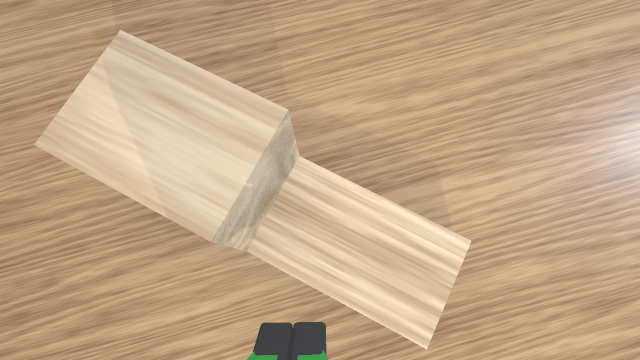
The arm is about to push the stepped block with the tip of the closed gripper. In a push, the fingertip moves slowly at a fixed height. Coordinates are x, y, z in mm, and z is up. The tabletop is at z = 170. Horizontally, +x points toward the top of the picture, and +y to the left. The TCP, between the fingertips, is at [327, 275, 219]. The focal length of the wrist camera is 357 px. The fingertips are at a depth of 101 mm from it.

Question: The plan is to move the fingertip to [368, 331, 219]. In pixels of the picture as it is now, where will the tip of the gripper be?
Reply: [118, 196]

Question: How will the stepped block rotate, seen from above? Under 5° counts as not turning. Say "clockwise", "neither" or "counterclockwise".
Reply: neither

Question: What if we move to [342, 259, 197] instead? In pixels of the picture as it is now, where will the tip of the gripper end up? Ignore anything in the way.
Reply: [344, 281]

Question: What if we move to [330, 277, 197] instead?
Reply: [292, 315]

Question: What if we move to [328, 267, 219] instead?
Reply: [321, 333]
